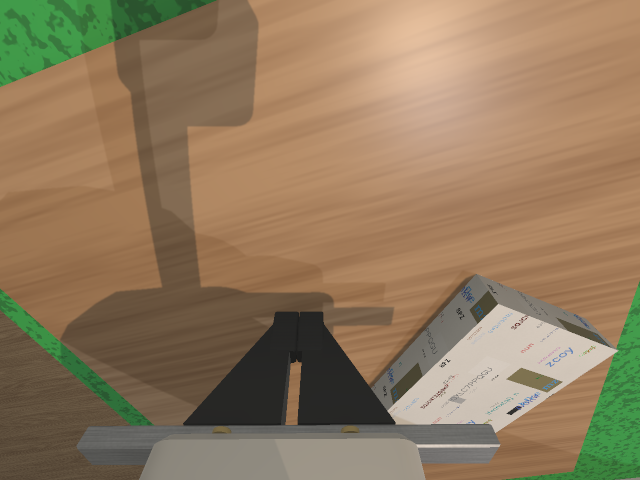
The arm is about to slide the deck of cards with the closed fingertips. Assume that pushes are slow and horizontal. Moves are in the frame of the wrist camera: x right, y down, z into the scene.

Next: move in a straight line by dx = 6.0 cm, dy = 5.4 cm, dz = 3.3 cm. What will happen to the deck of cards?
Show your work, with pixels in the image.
The push goes from (299, 317) to (413, 399).
In the image, it goes mostly right.
The center of mass is at (475, 372).
The push's line passes below the center of mass.
Pushing right, below the center of mass, turns it counterclockwise.
Answer: It slides, and turns counterclockwise by about 30° (seen from above).
